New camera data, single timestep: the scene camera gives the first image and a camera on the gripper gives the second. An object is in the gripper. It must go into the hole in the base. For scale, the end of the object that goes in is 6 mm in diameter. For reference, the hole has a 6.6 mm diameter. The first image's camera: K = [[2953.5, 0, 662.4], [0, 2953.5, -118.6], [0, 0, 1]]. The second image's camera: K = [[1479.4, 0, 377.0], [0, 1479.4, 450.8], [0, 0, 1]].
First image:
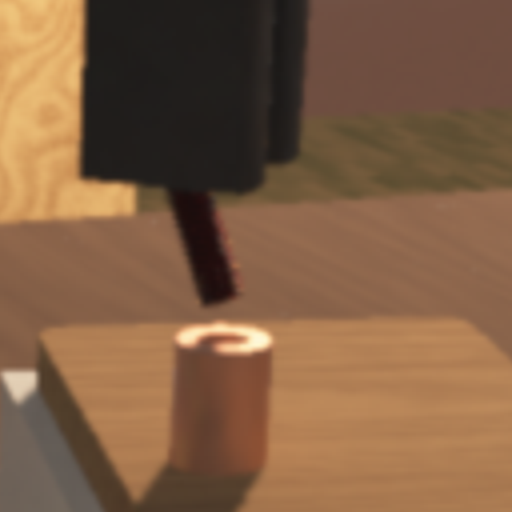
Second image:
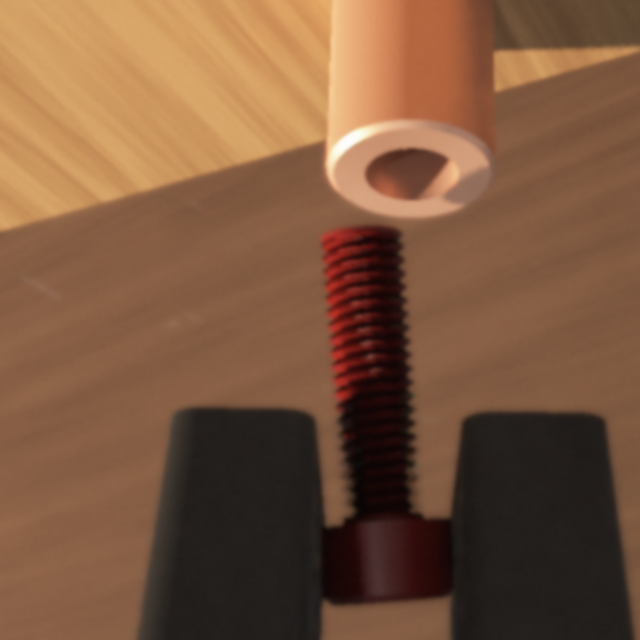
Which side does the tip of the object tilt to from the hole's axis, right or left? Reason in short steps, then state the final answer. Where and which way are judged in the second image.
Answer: Tip at (361, 234)
20 mm back along its center line: (383, 517)
If it were straight, that would be at (355, 499)
The difference has a component of 27.2 px right
At about 14.88 px/mm, that's 27.2 / 14.88 = 1.8 mm
Its rear end leans asin(1.8 / 20) = 5° that way, so its tip points left
Answer: left
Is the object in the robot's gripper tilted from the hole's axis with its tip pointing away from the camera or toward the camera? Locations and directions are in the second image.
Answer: toward
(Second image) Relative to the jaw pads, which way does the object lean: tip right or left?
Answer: left
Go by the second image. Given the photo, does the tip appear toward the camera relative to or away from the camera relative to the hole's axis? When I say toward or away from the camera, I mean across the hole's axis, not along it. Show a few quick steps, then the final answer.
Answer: The second image: tip at (361, 234), hole at (411, 175)
The first image: tip at (222, 298), hole at (224, 338)
Let g be the gap along the axis, d the offset away from the second image's camera, and s the offset to the right in the second image
s ≈ -3.4 mm
In the second image it looks 4.1 mm out along the axis: 0.83 g + 0.55 d + 0.01 s = 4.1
In the first image it looks -0.5 mm across the axis (right is positive): -0.97 d - 0.24 s = -0.5
Solving: g = 4.1 mm, d = 1.4 mm
Answer: away
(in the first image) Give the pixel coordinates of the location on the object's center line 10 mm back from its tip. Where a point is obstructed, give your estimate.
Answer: (198, 222)
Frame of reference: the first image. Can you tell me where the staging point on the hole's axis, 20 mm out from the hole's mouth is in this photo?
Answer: (232, 177)
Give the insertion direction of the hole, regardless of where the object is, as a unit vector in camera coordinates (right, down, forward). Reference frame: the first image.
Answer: [-0.07, 0.99, 0.10]
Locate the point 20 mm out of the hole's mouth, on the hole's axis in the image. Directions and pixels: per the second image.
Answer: (409, 434)
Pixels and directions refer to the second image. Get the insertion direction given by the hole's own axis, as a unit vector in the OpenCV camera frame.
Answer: [0.02, -0.92, 0.39]
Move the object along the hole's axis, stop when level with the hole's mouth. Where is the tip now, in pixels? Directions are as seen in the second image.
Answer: (362, 185)
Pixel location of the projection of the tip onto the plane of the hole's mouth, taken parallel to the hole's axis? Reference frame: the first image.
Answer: (220, 330)
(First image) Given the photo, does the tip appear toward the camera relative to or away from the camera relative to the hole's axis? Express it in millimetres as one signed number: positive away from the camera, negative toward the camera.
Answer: 3.7
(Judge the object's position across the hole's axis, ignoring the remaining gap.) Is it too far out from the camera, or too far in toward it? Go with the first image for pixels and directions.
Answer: Too far out from the camera, 3.7 mm.
